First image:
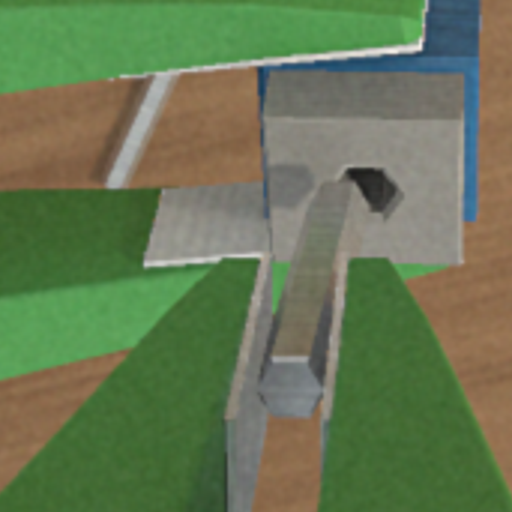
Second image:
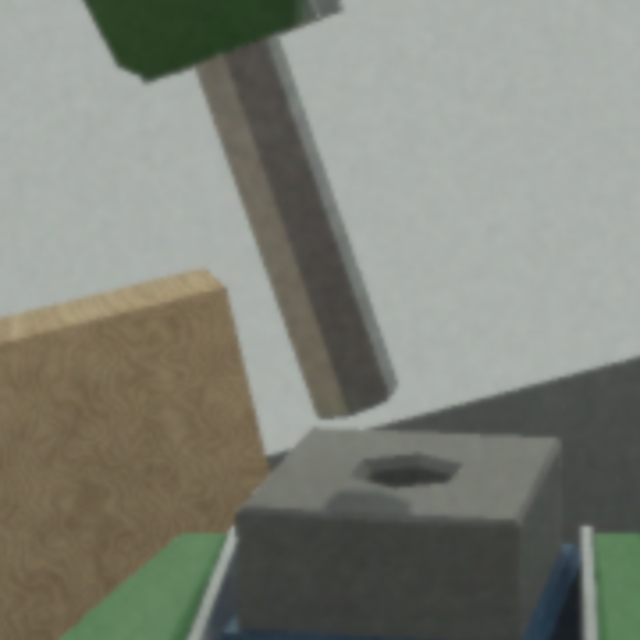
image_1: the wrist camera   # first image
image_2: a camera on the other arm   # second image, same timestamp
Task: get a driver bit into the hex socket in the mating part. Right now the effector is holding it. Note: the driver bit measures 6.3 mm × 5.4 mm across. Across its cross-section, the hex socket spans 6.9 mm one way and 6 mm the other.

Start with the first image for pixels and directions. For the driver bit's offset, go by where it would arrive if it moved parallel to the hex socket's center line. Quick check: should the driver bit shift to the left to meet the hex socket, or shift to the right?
It should shift to the right.
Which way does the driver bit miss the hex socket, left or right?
left
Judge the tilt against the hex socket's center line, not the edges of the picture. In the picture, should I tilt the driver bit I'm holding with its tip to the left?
Yes
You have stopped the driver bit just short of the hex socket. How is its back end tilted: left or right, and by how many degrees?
Left, 3°
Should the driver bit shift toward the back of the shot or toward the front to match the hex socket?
Toward the back
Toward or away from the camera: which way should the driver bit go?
Away from the camera
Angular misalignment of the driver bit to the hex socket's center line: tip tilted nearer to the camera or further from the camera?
Further
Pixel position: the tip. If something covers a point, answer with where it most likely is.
(339, 205)
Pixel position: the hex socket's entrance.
(364, 195)
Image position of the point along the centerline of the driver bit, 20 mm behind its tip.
(318, 285)
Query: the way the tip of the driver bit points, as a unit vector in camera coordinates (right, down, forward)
[0.04, -0.24, 0.97]
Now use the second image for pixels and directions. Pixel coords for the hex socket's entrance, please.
(407, 470)
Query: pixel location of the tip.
(359, 405)
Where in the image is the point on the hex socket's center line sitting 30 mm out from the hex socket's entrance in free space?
(404, 47)
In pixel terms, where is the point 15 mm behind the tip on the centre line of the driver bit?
(289, 202)
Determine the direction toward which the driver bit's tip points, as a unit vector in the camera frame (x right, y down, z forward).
[0.31, 0.94, 0.14]
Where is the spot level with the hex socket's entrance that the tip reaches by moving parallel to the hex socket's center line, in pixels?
(360, 477)
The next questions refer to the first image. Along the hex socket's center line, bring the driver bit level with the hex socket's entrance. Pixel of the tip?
(342, 173)
